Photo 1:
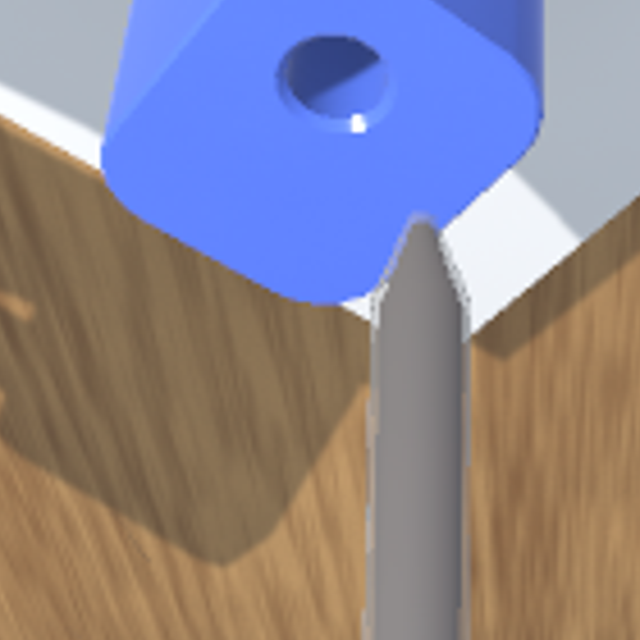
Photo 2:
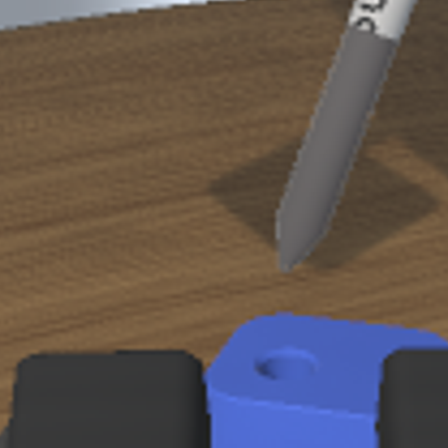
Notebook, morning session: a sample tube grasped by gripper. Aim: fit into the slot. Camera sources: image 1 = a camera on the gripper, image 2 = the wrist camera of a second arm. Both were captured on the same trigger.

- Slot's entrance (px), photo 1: (336, 84)
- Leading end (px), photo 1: (422, 217)
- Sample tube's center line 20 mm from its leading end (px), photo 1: (419, 431)
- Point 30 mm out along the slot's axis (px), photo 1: (311, 325)
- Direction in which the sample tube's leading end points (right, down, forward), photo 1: [0.01, -0.98, 0.19]
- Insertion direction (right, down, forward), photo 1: [0.03, -0.84, 0.55]
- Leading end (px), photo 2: (284, 269)
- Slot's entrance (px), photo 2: (286, 364)
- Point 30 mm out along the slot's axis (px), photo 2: (283, 199)
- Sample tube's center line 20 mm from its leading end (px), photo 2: (324, 161)
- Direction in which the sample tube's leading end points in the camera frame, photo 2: [-0.34, 0.85, 0.39]
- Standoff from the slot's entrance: 0.0135 m
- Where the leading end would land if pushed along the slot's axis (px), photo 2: (286, 339)
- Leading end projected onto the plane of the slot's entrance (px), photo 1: (428, 115)

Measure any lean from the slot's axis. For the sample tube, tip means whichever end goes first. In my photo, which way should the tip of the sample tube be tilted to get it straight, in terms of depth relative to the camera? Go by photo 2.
Away from the camera

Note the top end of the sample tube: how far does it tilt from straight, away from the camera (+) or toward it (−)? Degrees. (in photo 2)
10°

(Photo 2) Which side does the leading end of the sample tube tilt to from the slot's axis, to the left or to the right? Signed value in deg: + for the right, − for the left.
-20

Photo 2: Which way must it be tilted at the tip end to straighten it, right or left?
right

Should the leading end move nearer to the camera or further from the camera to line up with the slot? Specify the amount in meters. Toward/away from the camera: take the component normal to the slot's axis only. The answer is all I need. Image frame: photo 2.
0.0091 m nearer

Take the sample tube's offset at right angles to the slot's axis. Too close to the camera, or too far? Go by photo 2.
Too far.

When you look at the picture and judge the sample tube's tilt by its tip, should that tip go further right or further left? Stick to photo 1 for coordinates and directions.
The tip should go further right.

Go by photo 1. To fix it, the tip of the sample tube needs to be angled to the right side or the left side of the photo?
It needs to be angled to the right side.
